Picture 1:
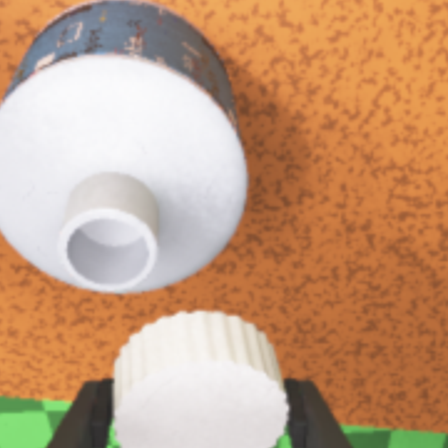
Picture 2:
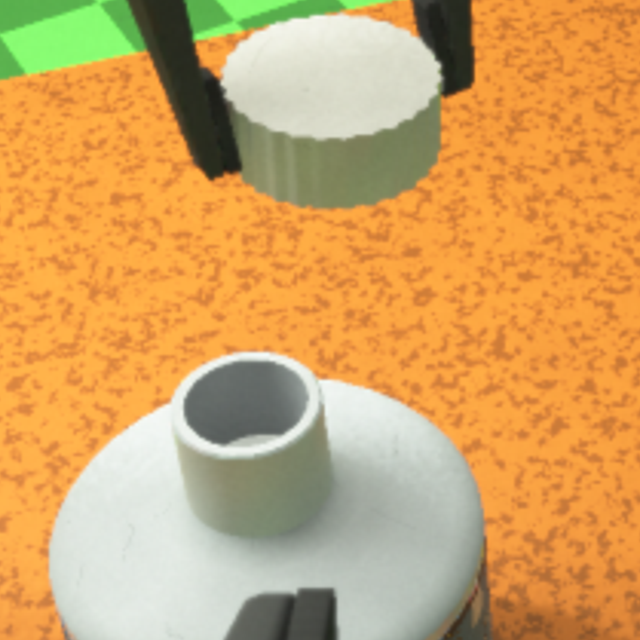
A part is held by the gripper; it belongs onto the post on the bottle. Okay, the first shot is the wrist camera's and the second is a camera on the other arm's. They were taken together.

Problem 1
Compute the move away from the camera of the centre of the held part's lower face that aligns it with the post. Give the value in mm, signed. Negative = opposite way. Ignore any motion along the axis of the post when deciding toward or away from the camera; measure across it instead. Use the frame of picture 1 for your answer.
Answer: 3.0

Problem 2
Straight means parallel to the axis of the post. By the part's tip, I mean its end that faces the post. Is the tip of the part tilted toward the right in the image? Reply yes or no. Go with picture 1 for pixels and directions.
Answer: no

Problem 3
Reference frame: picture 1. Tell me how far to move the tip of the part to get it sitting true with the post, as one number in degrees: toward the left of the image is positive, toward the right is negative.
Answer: -3.5°
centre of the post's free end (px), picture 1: (107, 253)
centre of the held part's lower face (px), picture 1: (195, 373)
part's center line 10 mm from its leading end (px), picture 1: (200, 412)
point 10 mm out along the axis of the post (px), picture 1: (104, 277)
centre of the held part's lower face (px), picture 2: (334, 144)
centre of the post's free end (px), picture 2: (246, 402)
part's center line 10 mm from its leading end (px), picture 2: (332, 89)
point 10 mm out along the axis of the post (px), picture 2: (238, 357)
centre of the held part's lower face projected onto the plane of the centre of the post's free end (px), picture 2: (358, 354)
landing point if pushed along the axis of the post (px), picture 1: (190, 247)
